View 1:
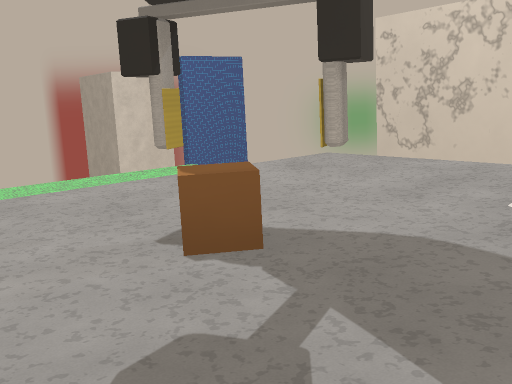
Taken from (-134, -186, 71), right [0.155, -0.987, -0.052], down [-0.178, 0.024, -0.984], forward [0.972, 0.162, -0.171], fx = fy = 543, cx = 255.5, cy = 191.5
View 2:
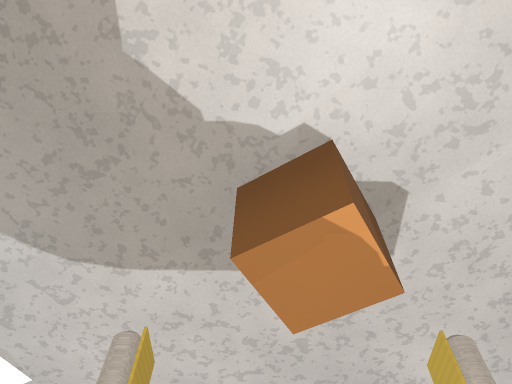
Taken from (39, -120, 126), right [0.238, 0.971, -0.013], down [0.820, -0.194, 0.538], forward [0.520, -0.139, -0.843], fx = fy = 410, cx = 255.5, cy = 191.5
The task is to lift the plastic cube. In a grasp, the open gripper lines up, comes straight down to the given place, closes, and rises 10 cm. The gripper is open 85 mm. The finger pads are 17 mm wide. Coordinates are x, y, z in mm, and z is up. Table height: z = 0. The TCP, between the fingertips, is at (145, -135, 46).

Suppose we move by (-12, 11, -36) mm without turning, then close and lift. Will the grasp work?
Yes
